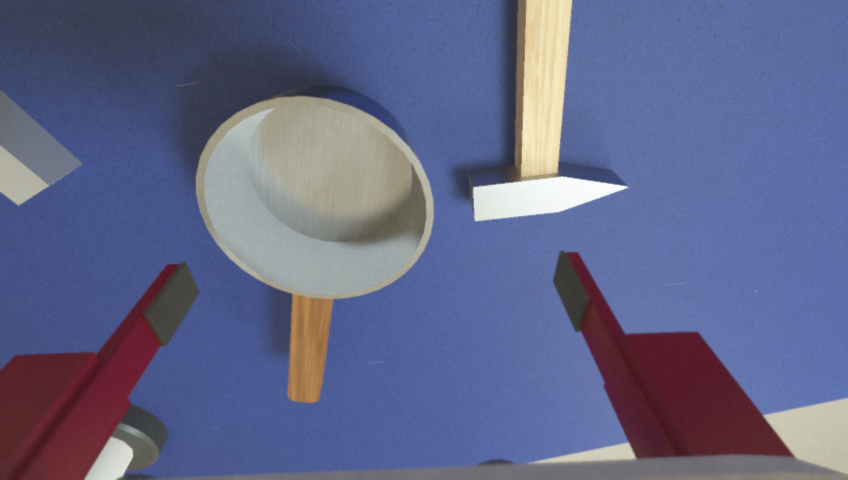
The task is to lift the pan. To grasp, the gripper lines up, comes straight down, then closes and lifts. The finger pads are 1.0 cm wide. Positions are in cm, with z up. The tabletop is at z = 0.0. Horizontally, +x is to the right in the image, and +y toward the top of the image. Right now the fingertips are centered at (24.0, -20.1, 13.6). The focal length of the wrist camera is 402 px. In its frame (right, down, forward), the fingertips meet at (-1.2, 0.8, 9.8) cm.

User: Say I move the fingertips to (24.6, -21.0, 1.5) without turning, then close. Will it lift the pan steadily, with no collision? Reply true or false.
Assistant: false

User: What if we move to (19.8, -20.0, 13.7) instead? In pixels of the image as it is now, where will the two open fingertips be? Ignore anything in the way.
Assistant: (13, 280) and (386, 269)

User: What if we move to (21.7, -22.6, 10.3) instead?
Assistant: (191, 272) and (447, 264)

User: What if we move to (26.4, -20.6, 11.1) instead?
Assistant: (318, 236) and (606, 227)

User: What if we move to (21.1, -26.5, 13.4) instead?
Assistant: (170, 423) and (433, 413)

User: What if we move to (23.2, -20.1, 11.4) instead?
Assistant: (200, 227) and (507, 218)

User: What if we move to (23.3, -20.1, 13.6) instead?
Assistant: (165, 278) and (528, 266)

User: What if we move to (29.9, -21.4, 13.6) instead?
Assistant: (437, 309) and (766, 298)
